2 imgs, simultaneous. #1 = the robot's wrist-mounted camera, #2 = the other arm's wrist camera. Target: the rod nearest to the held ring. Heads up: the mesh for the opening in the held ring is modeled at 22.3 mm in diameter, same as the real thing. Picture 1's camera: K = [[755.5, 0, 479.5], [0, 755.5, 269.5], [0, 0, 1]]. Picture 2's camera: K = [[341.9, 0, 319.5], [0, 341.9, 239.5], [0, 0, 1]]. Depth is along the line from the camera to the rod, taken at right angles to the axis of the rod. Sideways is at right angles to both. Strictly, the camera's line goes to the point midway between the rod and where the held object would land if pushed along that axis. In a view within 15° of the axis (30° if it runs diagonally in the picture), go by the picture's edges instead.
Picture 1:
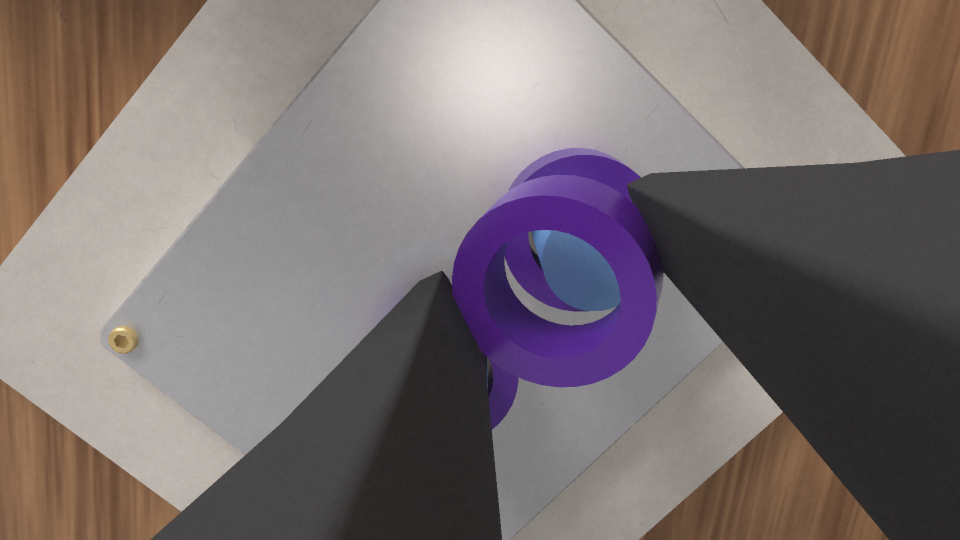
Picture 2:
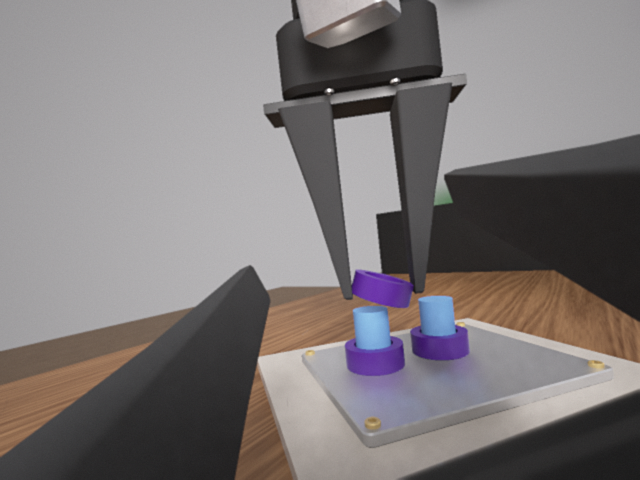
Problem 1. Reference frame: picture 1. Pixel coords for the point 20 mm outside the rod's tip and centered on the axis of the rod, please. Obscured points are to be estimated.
(615, 292)
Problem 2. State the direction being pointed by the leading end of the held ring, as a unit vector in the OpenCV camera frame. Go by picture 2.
[-0.23, 0.97, 0.05]
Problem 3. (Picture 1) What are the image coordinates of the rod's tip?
(596, 259)
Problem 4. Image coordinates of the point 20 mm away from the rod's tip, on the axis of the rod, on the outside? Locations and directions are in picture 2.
(366, 274)
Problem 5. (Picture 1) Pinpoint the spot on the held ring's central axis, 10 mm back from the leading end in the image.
(553, 290)
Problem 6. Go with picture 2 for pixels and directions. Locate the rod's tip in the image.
(370, 309)
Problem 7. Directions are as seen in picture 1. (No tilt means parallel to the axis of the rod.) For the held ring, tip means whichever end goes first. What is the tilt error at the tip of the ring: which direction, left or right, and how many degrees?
Right, 19.0°
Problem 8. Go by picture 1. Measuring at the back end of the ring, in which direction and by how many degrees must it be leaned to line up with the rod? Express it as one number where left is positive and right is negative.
-19.0°
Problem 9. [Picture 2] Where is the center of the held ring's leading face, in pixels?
(379, 298)
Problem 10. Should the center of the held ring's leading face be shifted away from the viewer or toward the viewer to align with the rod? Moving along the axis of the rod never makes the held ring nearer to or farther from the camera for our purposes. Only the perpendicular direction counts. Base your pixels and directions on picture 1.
away
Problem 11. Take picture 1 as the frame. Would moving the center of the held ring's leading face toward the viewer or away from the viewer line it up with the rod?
away
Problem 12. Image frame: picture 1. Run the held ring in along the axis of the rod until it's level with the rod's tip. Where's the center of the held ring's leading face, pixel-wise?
(562, 258)
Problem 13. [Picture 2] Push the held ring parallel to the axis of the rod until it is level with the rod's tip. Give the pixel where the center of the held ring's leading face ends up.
(380, 309)
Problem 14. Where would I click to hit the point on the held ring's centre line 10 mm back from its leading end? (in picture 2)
(383, 281)
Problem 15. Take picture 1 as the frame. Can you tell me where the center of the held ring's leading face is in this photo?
(566, 267)
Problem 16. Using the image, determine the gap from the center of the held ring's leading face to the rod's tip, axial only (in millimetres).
6.3 mm
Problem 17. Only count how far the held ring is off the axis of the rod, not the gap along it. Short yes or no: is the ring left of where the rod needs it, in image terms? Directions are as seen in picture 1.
Yes
